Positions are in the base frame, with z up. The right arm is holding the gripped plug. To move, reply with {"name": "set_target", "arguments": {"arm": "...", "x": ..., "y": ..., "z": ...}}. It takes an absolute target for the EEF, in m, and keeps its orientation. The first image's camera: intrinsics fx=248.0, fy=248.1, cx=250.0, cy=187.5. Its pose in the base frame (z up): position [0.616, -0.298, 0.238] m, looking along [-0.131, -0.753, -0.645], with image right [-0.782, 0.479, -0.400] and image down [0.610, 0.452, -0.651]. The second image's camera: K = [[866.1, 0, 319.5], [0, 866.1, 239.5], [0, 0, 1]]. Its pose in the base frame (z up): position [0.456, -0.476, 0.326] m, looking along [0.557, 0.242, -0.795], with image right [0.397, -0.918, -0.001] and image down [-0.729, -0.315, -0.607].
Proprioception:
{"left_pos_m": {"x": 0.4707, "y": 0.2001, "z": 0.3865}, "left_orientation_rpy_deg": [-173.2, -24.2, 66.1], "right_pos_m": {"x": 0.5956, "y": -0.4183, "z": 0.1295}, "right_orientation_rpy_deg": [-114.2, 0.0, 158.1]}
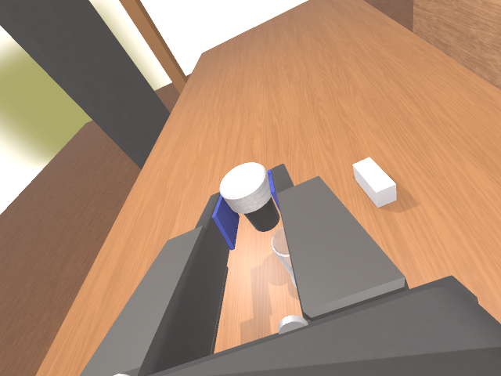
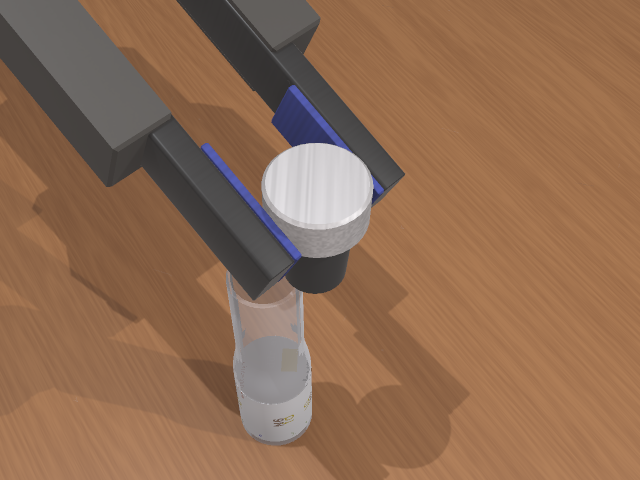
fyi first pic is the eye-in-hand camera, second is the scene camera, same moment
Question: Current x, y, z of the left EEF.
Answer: {"x": 0.4707, "y": 0.2001, "z": 0.3865}
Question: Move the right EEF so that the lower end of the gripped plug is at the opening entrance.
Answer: {"name": "set_target", "arguments": {"arm": "right", "x": 0.5929, "y": -0.4017, "z": 0.1193}}
